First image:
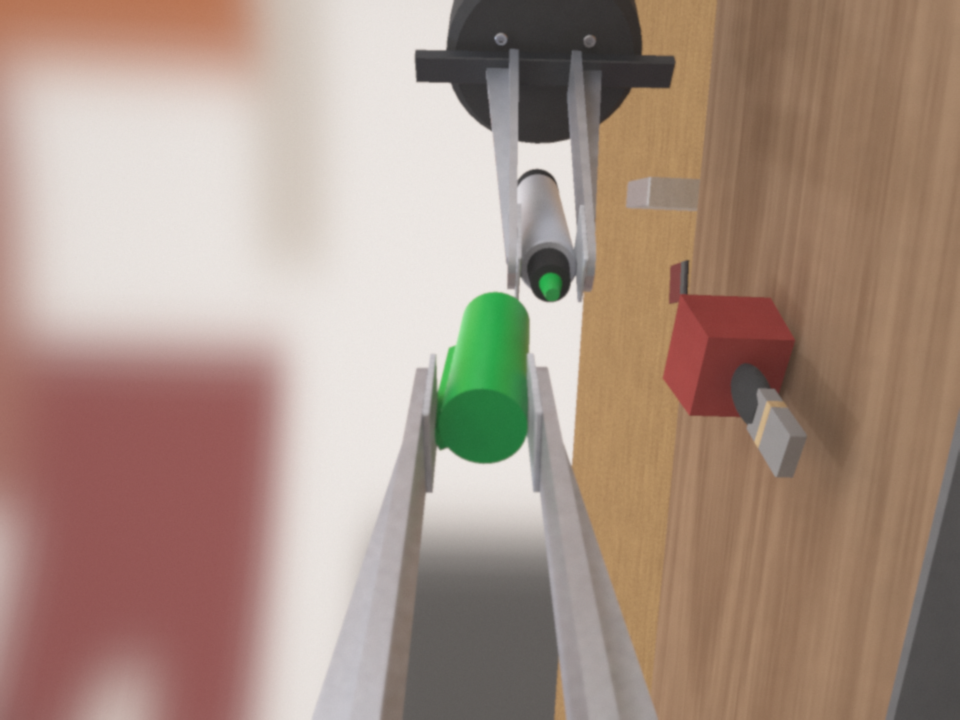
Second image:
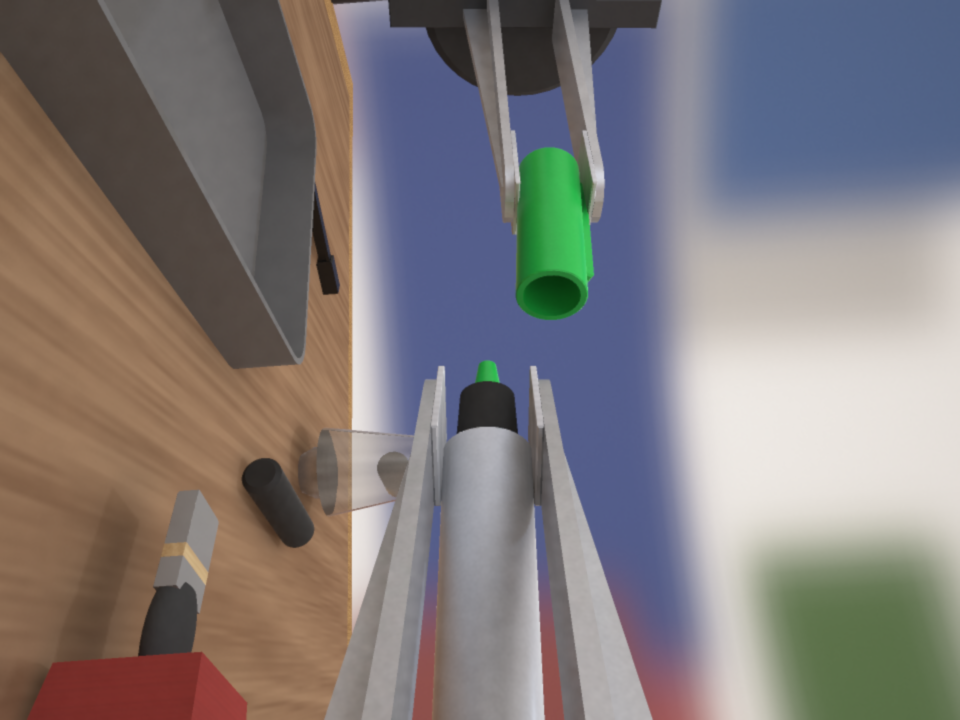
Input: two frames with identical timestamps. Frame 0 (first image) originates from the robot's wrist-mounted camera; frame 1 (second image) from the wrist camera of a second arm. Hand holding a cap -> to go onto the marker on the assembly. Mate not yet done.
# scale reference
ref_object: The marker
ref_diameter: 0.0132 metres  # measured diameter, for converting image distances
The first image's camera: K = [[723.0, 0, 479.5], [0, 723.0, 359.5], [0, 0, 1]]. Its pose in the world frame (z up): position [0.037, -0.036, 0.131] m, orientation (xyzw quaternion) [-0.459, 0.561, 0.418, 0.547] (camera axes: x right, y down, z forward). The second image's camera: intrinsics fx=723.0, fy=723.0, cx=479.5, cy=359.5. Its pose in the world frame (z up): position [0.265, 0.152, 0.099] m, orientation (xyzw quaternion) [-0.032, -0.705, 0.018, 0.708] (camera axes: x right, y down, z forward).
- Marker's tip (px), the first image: (552, 295)
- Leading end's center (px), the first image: (495, 322)
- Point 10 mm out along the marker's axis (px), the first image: (554, 309)
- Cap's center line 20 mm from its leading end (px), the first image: (491, 358)
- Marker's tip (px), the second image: (487, 366)
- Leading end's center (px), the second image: (551, 296)
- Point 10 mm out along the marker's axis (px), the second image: (487, 332)
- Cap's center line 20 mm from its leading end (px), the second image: (550, 241)
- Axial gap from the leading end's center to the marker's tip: 21 mm
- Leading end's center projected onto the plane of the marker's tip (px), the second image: (557, 364)
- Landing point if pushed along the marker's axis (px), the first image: (496, 291)
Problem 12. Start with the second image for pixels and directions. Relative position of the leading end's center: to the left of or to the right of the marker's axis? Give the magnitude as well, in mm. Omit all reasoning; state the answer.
Right, 16 mm
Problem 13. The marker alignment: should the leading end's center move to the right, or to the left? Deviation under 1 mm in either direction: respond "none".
Left
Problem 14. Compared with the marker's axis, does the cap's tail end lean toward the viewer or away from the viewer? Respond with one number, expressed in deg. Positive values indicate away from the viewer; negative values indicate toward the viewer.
0.5
